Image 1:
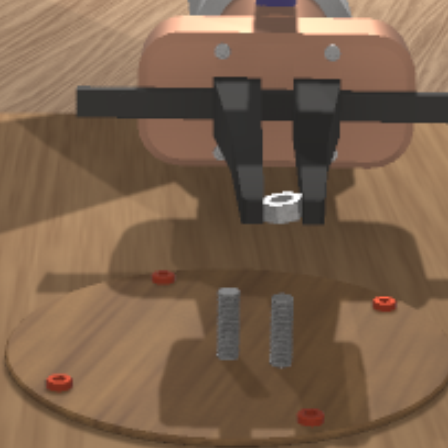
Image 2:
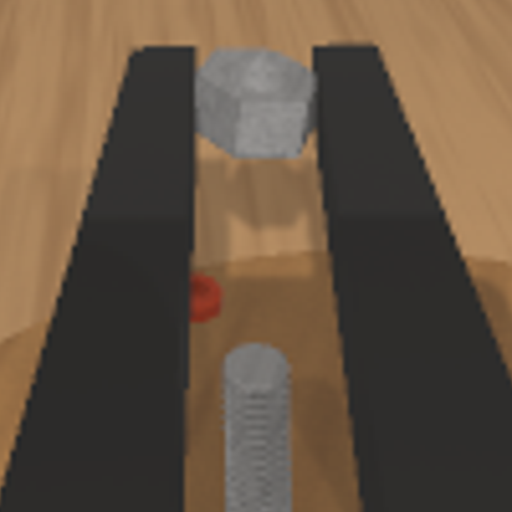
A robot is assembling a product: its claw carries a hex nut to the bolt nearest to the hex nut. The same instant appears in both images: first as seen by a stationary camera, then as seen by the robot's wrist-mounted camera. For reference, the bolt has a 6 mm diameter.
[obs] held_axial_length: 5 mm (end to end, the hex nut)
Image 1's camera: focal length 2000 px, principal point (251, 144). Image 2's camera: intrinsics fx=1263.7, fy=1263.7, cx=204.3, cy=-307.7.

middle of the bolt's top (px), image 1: (282, 297)
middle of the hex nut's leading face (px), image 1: (284, 217)
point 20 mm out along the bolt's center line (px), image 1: (284, 224)
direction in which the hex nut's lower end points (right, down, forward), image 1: [0.13, 0.95, 0.28]
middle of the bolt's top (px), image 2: (255, 364)
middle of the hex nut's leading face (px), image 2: (251, 130)
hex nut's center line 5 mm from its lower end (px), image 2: (259, 75)
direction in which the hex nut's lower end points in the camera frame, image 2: [-0.13, 0.98, 0.15]
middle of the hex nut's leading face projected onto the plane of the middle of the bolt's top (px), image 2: (255, 364)
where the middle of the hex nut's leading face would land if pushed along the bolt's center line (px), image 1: (282, 297)
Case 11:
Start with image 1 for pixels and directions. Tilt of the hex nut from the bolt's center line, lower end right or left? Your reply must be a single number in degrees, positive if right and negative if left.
8.6
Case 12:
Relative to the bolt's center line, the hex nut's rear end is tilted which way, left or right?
left
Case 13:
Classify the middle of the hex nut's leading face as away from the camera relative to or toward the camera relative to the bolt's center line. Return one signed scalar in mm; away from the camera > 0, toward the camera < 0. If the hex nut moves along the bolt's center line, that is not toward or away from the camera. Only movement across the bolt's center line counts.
0.1
